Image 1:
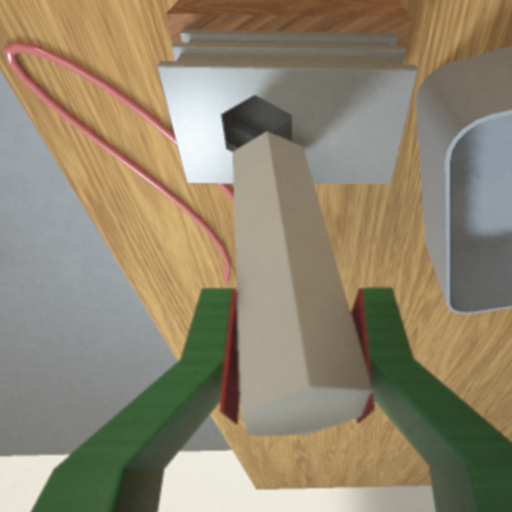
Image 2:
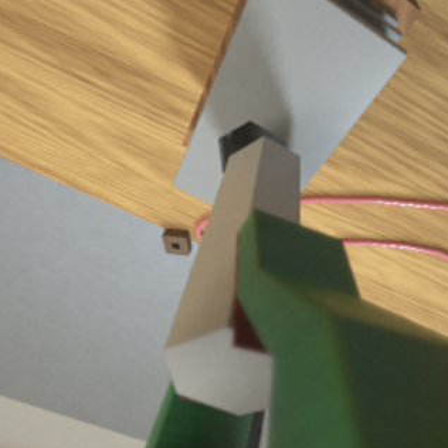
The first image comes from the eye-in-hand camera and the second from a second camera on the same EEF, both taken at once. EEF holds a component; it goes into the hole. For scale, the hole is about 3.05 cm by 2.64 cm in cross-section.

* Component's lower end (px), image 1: (269,166)
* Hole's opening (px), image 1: (257,132)
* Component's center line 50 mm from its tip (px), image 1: (286,275)
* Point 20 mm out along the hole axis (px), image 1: (253,162)
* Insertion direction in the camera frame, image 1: [-0.02, -0.70, 0.72]
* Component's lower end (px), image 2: (265,175)
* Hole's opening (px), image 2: (252,157)
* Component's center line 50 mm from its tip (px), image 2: (251,262)
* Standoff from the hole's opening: 14.2 mm
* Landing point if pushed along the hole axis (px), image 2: (270,155)
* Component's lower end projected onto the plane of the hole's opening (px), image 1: (271,145)
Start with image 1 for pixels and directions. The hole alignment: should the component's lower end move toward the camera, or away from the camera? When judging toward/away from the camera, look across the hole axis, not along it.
Toward
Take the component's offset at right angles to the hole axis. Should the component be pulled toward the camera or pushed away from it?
pulled
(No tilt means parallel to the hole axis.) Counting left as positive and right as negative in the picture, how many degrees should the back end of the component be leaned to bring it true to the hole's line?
8°
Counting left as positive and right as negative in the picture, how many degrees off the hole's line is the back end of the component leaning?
-8°
